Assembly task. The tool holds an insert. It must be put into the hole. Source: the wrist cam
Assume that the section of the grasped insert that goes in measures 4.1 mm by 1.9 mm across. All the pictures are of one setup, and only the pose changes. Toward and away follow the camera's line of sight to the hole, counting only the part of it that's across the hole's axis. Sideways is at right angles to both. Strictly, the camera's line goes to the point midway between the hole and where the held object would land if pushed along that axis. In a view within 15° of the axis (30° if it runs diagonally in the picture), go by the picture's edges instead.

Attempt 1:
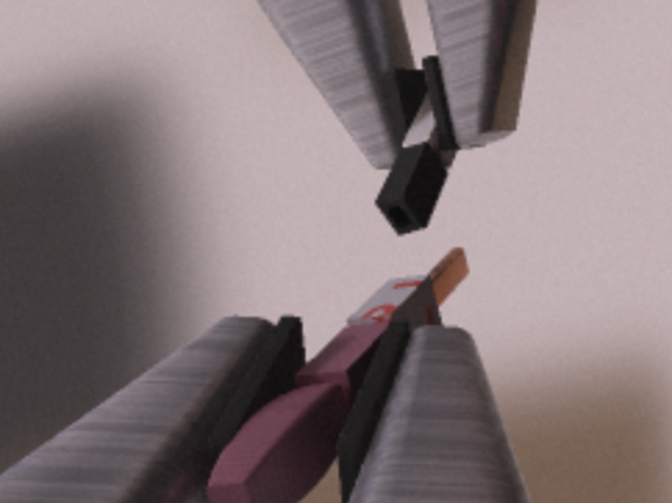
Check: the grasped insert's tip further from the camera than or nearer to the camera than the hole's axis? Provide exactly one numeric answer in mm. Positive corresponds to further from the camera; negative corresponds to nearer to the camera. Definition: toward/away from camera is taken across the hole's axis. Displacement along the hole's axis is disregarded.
-16
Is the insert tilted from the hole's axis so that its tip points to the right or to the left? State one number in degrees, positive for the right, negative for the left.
15
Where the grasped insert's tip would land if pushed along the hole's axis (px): [493, 164]

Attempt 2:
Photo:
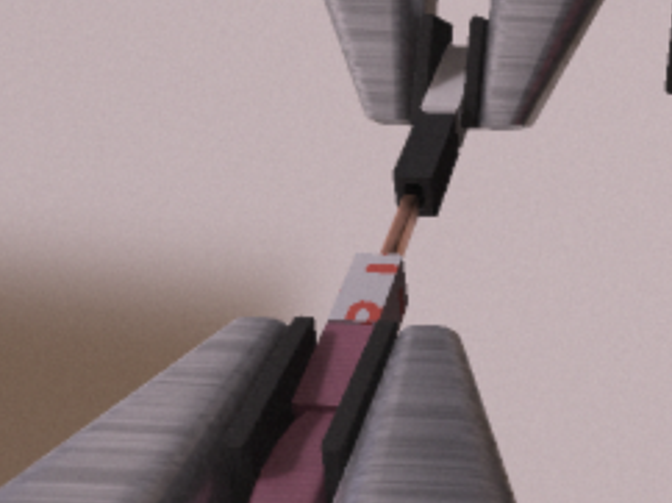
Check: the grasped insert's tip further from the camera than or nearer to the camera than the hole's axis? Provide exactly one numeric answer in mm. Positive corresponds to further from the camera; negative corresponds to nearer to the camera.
0
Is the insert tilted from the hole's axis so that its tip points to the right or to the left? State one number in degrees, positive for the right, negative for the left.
0
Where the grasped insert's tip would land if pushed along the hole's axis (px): [414, 197]

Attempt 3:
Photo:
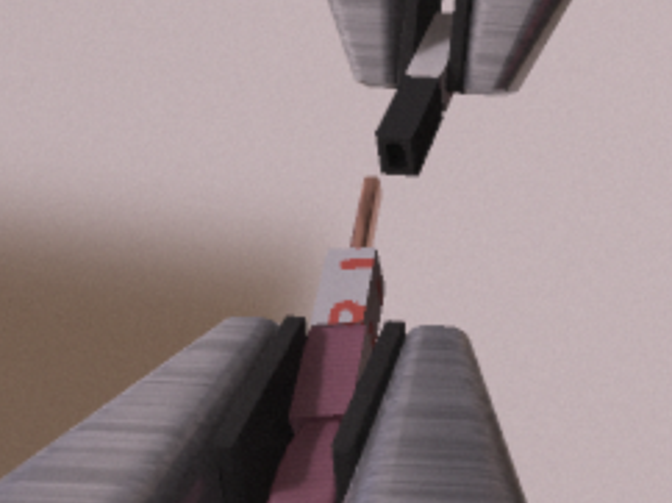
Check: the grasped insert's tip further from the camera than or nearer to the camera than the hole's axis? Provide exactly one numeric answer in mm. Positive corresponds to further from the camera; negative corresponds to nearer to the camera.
-2
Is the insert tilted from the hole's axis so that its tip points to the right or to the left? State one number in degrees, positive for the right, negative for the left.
-11
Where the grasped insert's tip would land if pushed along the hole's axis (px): [393, 142]

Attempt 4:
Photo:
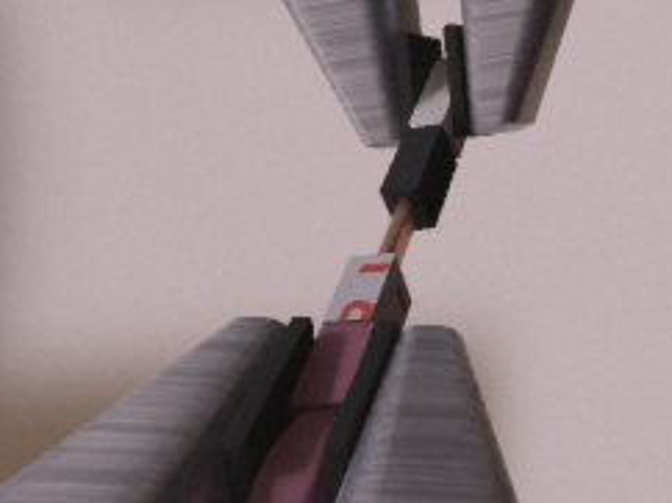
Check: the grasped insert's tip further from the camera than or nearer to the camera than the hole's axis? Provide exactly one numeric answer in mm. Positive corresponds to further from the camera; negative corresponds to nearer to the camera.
-1
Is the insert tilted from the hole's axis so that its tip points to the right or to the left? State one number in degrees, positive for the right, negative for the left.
0
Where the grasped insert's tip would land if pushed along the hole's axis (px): [409, 206]

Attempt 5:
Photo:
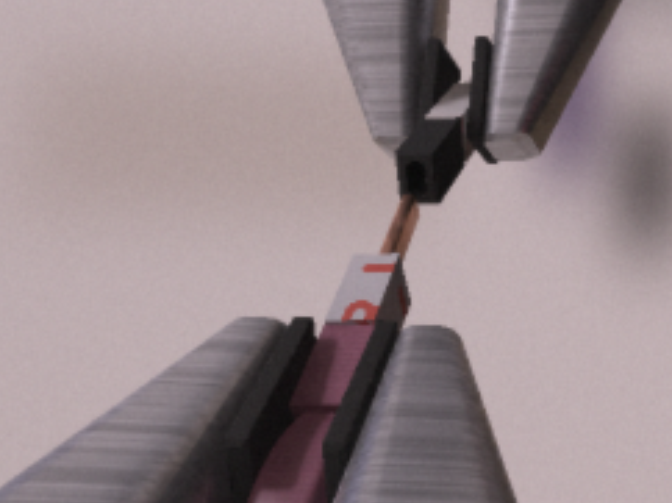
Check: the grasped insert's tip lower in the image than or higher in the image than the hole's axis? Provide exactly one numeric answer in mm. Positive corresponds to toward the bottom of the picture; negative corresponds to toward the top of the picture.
3
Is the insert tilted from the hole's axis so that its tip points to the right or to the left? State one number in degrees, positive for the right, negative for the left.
0
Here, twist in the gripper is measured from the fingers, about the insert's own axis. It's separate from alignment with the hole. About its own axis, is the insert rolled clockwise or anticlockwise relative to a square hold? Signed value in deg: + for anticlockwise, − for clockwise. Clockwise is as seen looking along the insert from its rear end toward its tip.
5
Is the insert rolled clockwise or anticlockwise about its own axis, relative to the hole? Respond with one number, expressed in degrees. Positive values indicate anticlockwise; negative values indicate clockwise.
0
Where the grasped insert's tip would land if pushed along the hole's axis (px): [412, 203]

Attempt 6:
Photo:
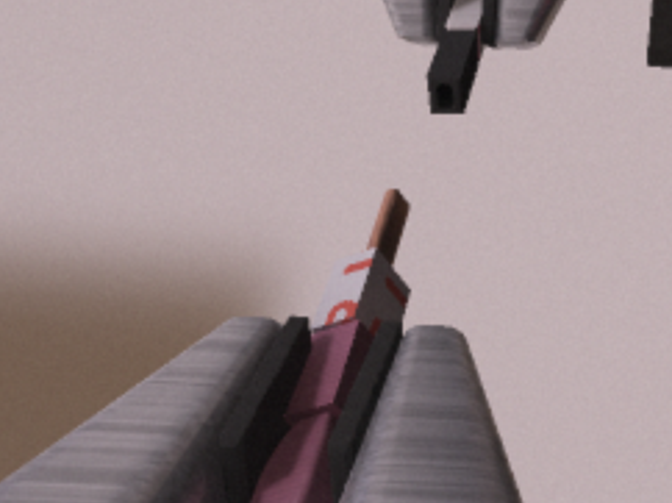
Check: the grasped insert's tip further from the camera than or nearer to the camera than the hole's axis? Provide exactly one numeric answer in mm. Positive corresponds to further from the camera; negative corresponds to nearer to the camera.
-3
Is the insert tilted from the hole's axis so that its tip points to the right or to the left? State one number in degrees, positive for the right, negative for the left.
-2
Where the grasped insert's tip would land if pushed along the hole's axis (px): [441, 78]

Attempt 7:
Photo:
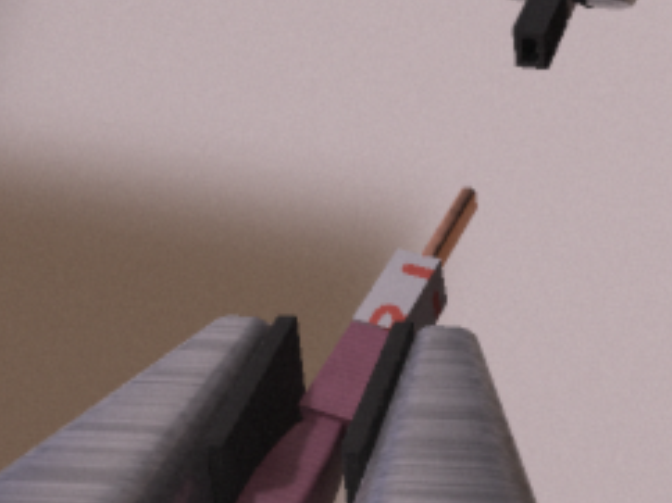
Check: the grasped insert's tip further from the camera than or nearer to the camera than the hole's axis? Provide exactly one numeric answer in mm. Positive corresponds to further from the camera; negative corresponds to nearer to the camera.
1
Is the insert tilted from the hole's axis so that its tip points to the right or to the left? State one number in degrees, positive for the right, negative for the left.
6
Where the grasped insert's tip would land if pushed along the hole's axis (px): [533, 57]

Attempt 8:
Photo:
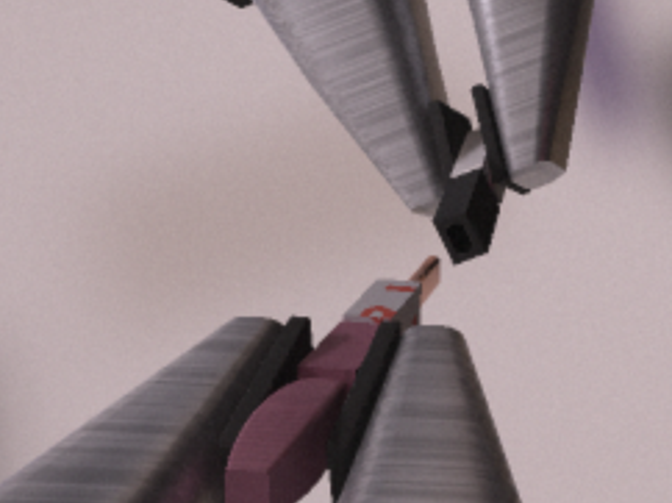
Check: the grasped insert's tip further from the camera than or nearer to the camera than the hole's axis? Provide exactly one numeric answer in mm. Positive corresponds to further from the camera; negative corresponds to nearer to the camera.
2
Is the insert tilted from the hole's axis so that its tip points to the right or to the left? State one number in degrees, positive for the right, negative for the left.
10
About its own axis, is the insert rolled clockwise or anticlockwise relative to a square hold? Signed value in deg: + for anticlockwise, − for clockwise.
0
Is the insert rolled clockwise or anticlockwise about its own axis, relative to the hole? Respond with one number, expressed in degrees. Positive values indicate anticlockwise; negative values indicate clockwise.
-23
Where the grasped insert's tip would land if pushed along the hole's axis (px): [442, 245]
